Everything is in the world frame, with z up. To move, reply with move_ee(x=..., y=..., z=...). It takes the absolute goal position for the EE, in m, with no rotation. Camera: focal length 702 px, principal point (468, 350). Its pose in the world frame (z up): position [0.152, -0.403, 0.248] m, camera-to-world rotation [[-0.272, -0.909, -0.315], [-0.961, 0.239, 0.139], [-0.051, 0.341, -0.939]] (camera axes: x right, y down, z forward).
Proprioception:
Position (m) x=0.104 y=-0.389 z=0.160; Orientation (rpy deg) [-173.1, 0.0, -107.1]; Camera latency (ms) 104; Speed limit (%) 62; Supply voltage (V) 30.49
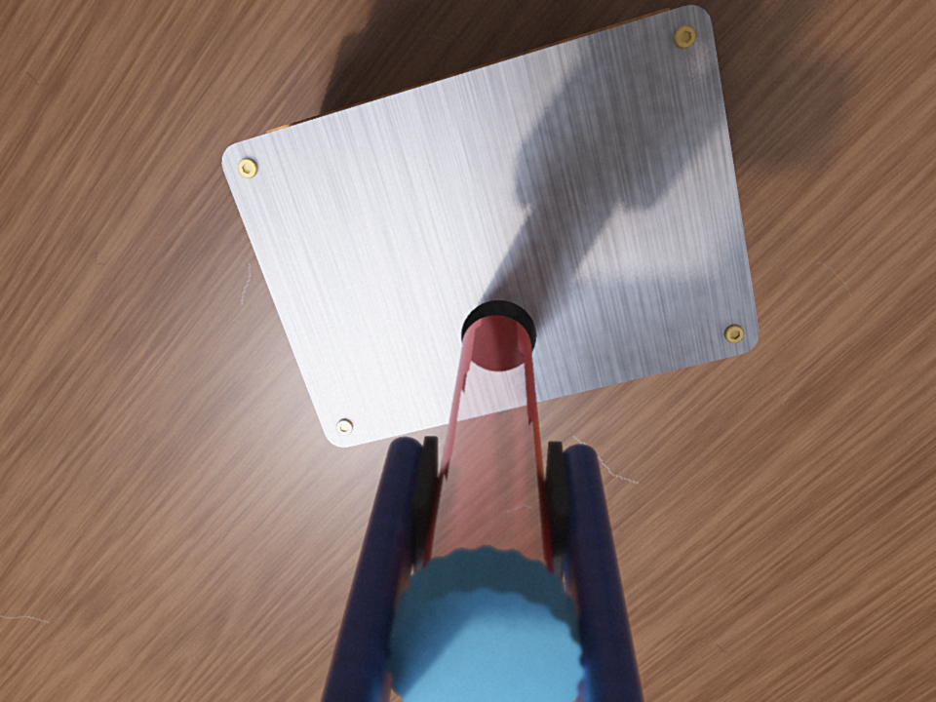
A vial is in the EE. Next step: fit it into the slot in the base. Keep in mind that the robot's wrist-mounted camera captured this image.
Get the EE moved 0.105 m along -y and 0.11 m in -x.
move_ee(x=-0.006, y=-0.494, z=0.160)
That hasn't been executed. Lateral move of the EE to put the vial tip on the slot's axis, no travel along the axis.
move_ee(x=0.104, y=-0.389, z=0.160)
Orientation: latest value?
[-173.1, 0.0, -107.1]
